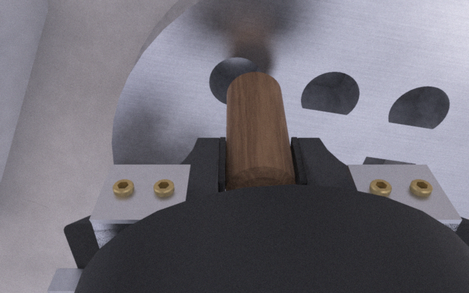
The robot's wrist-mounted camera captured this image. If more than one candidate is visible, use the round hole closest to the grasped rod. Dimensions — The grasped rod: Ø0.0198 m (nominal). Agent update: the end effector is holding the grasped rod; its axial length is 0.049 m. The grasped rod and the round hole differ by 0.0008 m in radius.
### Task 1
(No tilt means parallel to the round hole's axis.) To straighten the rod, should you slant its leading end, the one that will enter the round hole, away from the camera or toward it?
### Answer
away
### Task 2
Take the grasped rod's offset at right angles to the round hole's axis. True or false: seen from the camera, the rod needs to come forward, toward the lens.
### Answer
False
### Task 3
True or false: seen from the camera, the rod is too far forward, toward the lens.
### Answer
True
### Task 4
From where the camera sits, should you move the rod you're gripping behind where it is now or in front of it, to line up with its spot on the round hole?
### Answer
Behind
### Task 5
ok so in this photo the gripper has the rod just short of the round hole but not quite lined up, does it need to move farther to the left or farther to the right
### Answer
farther to the left
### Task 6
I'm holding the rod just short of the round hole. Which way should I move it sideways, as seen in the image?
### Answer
Left.
